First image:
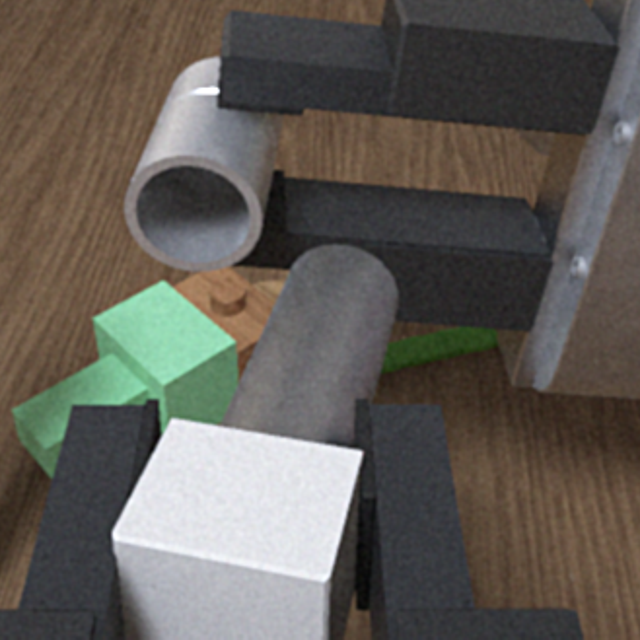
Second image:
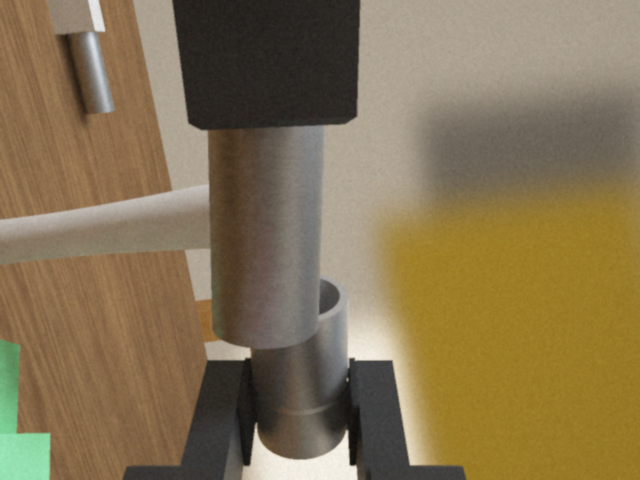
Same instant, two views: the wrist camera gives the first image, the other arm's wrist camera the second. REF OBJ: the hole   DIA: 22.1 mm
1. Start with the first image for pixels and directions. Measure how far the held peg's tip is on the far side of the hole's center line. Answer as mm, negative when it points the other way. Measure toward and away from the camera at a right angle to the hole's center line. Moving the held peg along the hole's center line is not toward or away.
3.3
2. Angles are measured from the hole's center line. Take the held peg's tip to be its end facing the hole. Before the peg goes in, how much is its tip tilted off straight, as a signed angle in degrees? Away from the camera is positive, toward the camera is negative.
+2°
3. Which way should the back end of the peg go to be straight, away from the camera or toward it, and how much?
Away from the camera, 2 degrees.
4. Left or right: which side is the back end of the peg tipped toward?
Left
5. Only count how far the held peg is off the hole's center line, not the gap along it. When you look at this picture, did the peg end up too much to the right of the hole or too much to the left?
right
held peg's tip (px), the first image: [342, 293]
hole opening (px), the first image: [192, 215]
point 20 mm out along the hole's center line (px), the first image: [172, 278]
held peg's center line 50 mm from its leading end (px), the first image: [272, 486]
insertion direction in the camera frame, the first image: [0.07, -0.51, 0.86]
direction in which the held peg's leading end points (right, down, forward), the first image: [0.22, -0.44, 0.87]
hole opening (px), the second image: [297, 295]
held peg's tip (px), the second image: [265, 324]
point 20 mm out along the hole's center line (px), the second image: [294, 224]
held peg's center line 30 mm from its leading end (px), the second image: [266, 173]
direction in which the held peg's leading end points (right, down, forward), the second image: [-0.03, 0.96, 0.26]
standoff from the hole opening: 11.0 mm
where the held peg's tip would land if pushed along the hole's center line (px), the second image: [268, 369]
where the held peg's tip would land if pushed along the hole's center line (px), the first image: [344, 258]
